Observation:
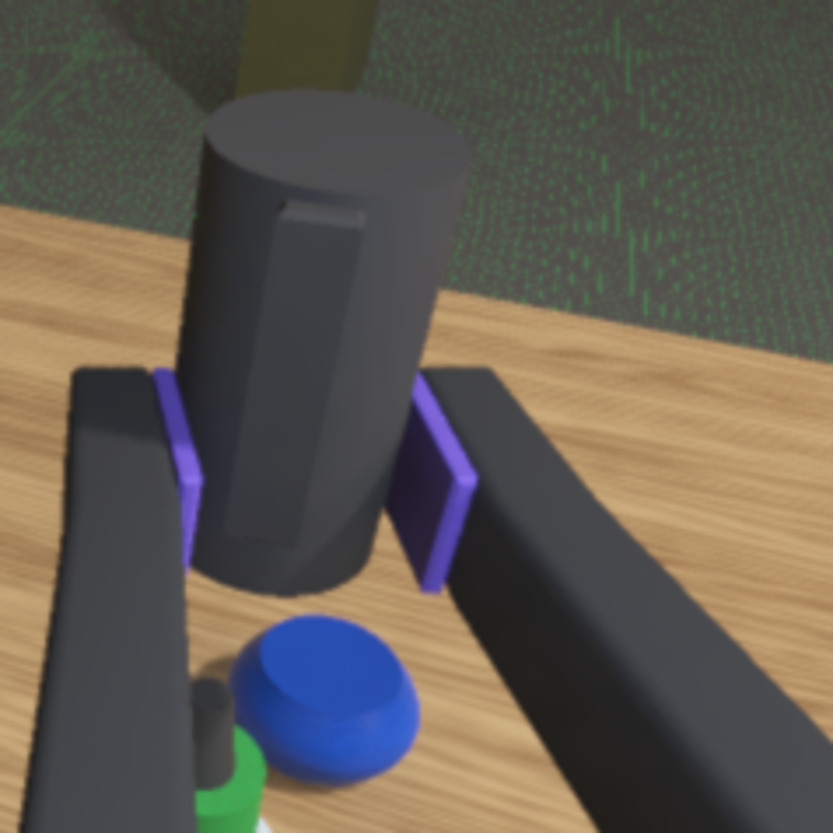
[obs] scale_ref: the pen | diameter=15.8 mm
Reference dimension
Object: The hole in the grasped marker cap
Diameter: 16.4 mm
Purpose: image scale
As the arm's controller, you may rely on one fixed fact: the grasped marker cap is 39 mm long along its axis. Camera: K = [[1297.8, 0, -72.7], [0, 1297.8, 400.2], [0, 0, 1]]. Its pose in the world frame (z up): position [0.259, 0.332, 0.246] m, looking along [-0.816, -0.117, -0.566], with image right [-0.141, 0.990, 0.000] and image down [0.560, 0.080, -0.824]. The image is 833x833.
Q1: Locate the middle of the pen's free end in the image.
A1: (210, 693)
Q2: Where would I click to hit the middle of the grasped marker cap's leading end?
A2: (262, 526)
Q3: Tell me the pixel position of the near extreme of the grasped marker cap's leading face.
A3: (250, 596)
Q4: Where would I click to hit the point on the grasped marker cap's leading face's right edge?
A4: (372, 548)
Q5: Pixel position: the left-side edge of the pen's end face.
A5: (188, 688)
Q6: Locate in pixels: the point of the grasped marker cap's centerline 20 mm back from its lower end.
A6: (296, 348)
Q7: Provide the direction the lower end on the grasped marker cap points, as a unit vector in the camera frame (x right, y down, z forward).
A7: [0.00, 0.82, 0.57]
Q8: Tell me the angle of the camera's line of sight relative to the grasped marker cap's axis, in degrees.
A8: 51.5
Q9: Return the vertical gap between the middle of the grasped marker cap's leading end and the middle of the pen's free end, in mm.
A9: 23
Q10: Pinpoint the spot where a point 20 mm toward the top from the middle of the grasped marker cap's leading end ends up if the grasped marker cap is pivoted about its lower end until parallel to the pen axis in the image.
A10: (296, 348)
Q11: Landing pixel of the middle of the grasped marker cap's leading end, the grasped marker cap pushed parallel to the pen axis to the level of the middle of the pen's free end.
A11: (230, 693)
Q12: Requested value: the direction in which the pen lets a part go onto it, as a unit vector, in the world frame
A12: [0.00, 0.00, -1.00]
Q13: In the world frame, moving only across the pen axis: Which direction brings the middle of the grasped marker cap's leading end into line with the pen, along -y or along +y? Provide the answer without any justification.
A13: -y
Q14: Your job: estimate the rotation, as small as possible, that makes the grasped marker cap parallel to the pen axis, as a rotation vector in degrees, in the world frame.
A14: [0, 0, 0]
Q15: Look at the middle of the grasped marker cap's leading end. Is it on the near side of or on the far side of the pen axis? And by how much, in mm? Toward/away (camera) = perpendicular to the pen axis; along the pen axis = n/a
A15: 1 mm to the far side
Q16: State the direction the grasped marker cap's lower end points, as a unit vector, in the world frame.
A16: [0.00, 0.00, -1.00]
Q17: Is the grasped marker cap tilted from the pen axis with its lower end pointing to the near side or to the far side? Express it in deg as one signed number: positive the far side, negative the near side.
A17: 0.0
